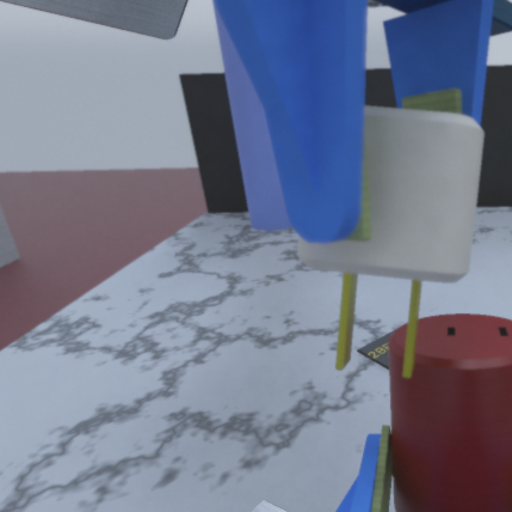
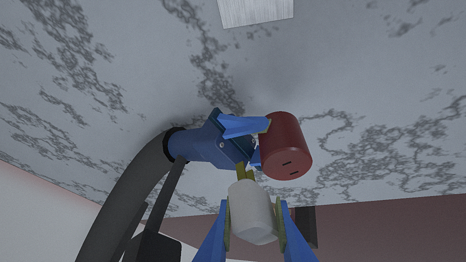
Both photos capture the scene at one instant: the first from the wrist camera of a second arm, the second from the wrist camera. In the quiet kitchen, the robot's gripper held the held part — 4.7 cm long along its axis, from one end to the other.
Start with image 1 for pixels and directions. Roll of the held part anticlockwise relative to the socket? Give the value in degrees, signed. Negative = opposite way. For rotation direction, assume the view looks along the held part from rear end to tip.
-1

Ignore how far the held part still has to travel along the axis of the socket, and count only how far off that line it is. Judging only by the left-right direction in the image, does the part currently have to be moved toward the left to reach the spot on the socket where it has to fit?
No

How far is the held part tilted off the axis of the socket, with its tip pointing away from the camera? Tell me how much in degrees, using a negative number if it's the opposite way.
-6

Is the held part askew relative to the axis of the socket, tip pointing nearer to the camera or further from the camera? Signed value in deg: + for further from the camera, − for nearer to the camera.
-6

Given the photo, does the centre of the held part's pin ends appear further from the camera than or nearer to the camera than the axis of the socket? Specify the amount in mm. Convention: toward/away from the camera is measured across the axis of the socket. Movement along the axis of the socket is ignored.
nearer, 26 mm

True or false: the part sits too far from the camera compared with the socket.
False

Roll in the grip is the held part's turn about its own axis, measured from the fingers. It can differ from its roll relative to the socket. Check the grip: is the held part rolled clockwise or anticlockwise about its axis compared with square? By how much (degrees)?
anticlockwise, 31°
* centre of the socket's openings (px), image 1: (477, 331)
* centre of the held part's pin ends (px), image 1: (375, 369)
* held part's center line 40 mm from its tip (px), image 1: (394, 159)
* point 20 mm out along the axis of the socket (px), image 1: (477, 250)
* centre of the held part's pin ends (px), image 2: (244, 167)
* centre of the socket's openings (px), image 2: (290, 168)
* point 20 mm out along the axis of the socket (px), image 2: (296, 192)
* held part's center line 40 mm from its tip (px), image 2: (255, 223)
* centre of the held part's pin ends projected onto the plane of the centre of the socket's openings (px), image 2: (244, 165)
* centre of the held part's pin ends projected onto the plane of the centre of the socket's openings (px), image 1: (375, 375)

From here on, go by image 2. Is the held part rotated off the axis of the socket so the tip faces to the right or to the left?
left

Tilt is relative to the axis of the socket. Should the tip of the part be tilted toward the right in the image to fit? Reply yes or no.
yes
